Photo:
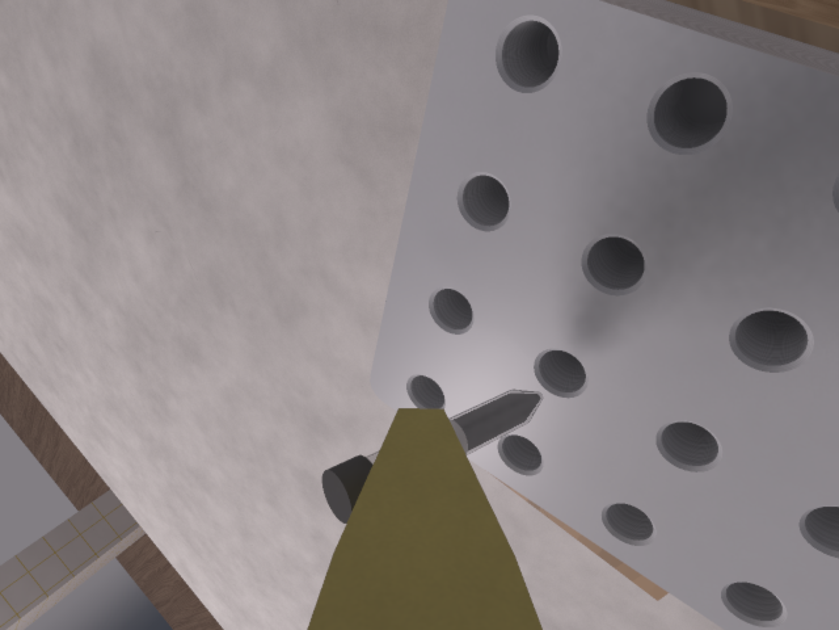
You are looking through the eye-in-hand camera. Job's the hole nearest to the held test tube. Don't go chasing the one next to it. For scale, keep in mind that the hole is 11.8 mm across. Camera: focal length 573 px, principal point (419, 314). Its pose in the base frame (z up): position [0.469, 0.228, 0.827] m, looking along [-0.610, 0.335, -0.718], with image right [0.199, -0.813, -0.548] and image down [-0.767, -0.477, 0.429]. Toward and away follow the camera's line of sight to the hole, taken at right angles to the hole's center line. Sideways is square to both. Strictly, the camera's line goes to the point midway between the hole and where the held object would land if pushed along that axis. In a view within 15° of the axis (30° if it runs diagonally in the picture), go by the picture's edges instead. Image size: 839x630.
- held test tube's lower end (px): (539, 396)
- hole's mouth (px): (560, 373)
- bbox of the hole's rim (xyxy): [537, 352, 584, 394]
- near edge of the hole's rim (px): (572, 357)
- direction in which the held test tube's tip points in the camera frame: [0.78, -0.24, 0.58]
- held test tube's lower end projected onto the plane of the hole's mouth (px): (556, 374)
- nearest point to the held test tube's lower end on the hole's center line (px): (543, 395)

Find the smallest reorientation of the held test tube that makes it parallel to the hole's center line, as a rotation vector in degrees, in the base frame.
[19, -1, 0]

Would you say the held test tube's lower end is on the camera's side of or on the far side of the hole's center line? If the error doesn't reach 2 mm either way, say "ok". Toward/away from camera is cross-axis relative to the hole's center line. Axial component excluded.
ok

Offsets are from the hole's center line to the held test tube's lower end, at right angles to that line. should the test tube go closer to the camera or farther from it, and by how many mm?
closer to the camera, 0.8 mm

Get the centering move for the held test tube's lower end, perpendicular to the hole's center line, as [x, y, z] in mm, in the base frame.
[0.7, -0.8, 0.0]

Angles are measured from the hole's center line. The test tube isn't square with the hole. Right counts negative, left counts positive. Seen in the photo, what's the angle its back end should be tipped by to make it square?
-19°

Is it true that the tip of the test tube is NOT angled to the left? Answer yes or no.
yes

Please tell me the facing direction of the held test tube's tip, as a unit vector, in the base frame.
[-0.02, -0.32, -0.95]

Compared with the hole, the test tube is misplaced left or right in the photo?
Left

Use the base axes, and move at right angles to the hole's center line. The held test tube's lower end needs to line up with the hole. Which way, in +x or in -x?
+x
